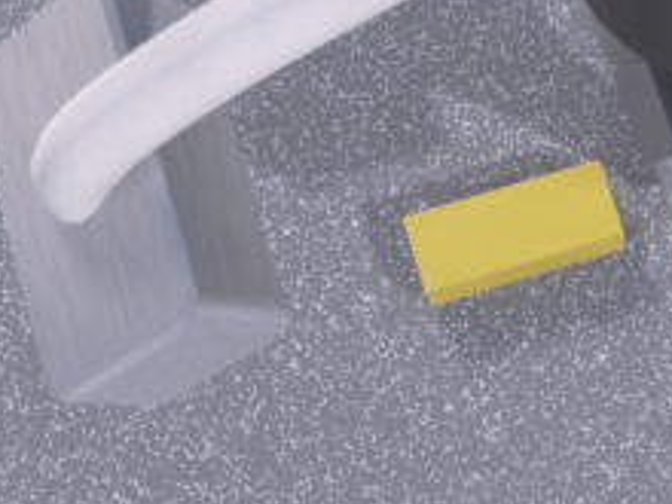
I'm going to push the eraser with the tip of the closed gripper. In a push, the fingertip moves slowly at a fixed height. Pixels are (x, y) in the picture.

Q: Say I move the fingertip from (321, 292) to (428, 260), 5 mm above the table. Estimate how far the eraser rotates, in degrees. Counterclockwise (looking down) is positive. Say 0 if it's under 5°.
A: 0
